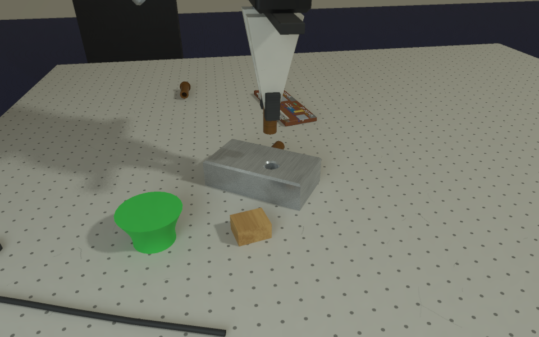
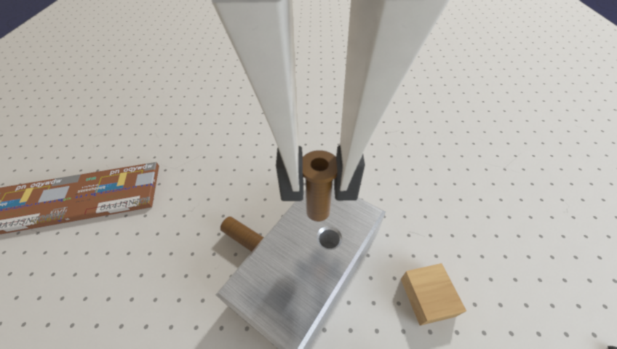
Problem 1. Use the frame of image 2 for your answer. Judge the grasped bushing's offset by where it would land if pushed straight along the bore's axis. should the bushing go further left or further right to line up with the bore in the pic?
further right
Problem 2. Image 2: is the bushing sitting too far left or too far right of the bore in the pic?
too far left
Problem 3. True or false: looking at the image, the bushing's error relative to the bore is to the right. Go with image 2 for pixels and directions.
False
